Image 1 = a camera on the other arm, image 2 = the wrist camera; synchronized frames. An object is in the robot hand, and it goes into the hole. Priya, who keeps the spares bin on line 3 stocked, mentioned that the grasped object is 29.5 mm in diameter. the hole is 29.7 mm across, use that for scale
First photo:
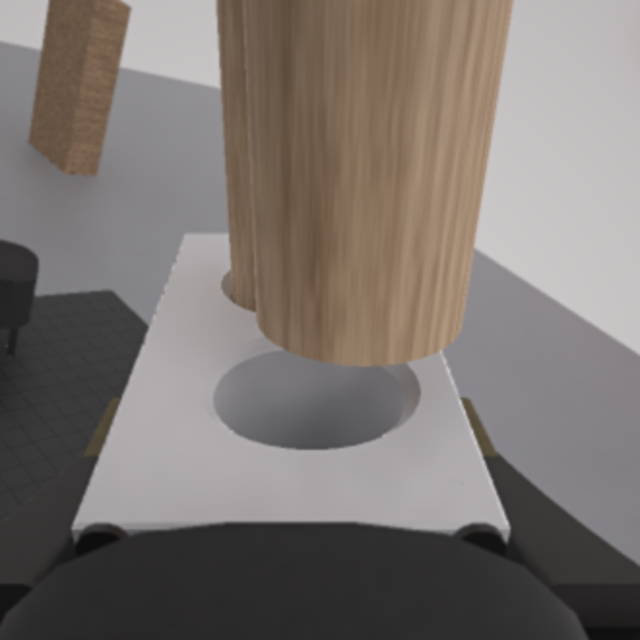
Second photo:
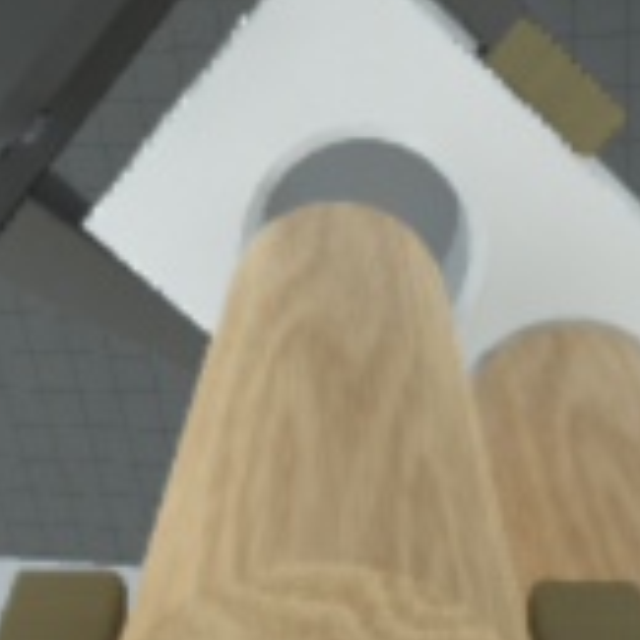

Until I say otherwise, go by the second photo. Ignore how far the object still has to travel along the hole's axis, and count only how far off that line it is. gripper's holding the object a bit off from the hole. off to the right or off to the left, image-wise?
to the left
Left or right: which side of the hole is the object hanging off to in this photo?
left
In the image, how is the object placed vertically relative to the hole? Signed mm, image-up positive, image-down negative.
-6.0 mm
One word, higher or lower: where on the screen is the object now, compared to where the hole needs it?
lower
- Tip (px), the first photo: x=357, y=314
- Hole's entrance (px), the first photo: x=309, y=383
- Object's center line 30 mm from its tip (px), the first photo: x=370, y=83
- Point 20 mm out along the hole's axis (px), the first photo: x=311, y=257
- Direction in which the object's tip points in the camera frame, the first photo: [0.01, 0.81, 0.58]
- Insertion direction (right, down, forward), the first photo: [0.00, 0.82, 0.58]
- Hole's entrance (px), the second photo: x=362, y=253
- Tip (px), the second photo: x=335, y=315
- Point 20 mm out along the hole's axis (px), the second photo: x=363, y=285
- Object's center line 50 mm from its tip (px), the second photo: x=332, y=425
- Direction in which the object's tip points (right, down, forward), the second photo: [0.03, -0.43, 0.90]
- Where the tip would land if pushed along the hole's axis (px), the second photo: x=336, y=296
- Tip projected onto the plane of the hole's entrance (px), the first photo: x=353, y=379
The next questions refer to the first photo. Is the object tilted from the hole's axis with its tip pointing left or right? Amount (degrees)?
0°
